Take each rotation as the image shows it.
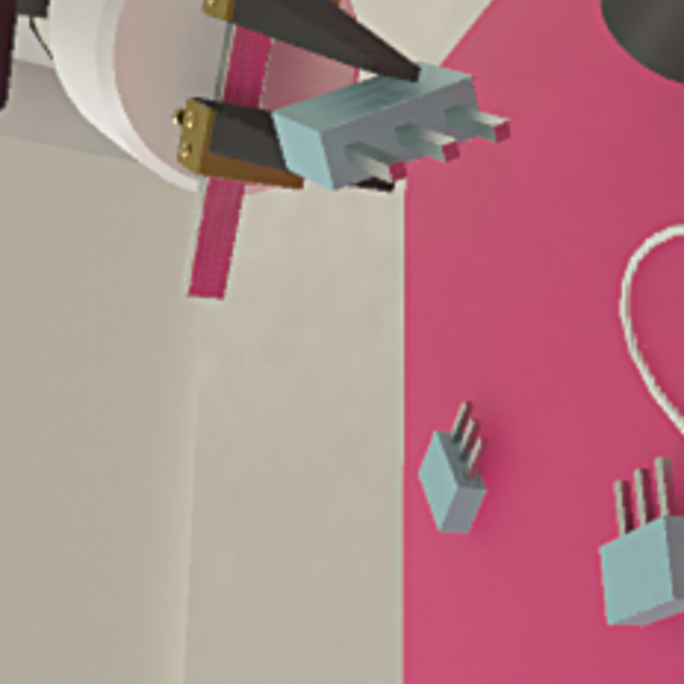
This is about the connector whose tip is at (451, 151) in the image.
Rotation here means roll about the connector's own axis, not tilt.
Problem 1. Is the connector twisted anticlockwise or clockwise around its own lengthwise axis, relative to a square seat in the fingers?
Anticlockwise
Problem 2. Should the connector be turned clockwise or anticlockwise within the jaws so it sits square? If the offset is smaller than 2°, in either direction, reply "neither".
Clockwise
